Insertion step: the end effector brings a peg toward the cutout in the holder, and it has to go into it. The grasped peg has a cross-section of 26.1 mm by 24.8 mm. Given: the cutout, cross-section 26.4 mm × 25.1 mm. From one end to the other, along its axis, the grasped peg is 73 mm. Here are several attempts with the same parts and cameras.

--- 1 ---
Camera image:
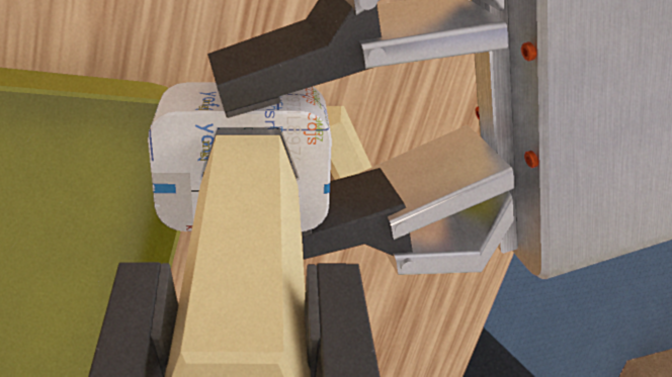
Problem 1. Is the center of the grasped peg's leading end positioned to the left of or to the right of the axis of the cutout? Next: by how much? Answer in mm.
0 mm
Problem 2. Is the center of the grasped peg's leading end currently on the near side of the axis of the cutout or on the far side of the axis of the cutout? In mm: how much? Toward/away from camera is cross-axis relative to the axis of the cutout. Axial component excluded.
0 mm
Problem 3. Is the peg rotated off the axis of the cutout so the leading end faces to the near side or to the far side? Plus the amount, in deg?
0°
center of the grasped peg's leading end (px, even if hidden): [248, 169]
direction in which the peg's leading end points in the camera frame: [0.02, -0.44, 0.90]

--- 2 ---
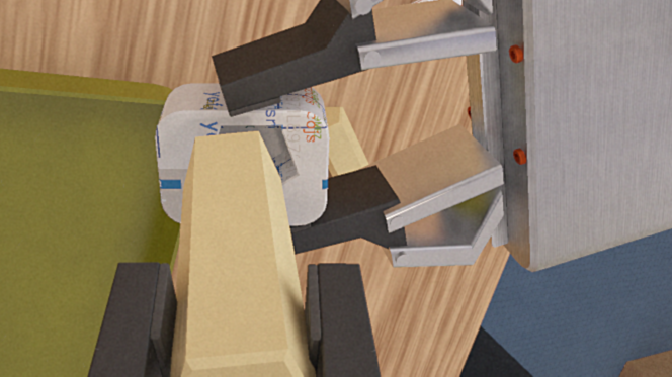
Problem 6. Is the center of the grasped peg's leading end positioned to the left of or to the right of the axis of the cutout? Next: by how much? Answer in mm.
left, 5 mm
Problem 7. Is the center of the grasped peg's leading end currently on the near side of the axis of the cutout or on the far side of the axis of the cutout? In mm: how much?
near side, 4 mm
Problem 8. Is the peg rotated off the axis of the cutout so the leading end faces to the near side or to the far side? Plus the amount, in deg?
0°
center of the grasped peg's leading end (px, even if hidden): [230, 168]
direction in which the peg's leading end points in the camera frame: [-0.07, -0.45, 0.89]

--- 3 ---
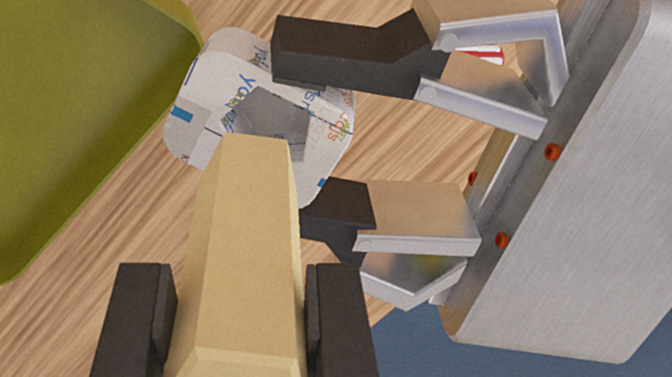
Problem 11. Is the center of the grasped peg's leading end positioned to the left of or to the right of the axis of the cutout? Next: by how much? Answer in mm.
left, 1 mm
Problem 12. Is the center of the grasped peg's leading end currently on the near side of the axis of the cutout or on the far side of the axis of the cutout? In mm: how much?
far side, 5 mm
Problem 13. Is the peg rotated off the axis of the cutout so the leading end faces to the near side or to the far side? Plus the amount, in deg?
far side, 4°
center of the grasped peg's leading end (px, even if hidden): [250, 169]
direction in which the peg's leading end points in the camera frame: [0.02, -0.44, 0.90]
